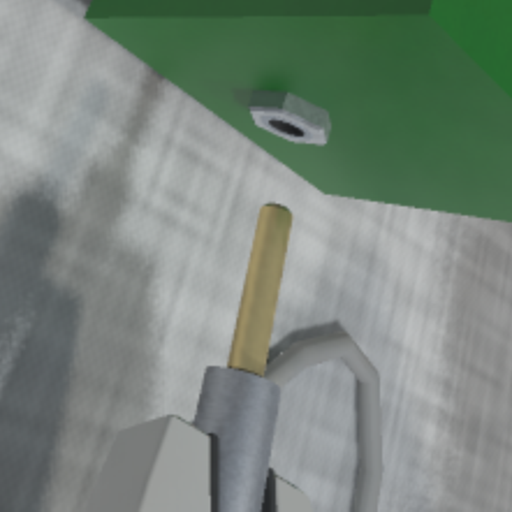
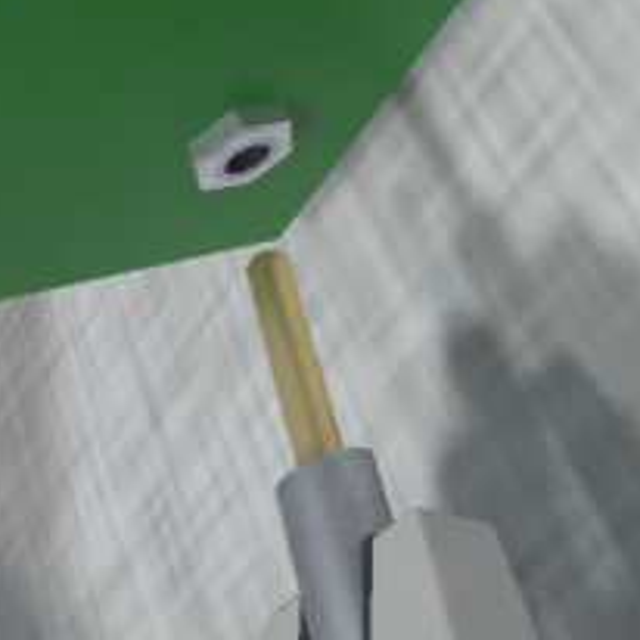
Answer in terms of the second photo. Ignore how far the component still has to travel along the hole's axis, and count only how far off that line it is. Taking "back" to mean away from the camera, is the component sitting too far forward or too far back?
too far forward
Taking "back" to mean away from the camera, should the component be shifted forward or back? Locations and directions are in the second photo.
back
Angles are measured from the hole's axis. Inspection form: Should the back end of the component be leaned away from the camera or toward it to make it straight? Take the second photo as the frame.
The back end should be leaned 4° away from the camera.
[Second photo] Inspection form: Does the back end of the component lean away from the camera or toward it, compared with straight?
The back end leans 4° toward the camera.
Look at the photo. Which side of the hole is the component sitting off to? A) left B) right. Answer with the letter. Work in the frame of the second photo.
A
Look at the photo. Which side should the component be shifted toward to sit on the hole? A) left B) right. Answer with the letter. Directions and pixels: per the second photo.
B
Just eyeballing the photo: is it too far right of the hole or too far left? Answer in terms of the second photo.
It's too far left.
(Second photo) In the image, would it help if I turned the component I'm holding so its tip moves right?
No
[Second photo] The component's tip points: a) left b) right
b
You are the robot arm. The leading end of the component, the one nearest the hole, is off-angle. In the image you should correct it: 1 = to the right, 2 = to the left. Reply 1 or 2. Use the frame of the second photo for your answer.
2
